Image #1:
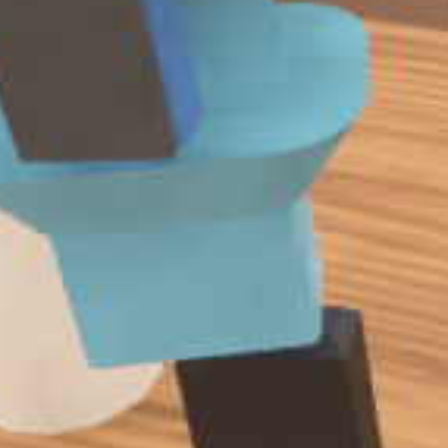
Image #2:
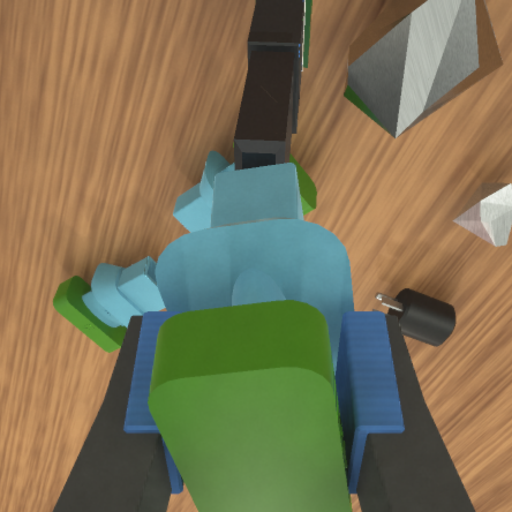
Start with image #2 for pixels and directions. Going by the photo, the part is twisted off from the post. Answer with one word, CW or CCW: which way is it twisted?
CCW
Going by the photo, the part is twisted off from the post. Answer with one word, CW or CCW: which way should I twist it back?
CW
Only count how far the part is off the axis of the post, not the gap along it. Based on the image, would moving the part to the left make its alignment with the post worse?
No
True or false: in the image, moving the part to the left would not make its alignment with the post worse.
True
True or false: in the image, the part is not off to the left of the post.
True
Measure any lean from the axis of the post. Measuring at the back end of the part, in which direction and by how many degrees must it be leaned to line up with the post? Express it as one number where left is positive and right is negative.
+4.3°
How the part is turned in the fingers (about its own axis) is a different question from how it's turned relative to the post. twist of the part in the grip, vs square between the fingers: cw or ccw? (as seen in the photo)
ccw
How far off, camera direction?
7.0 mm too far from the camera.
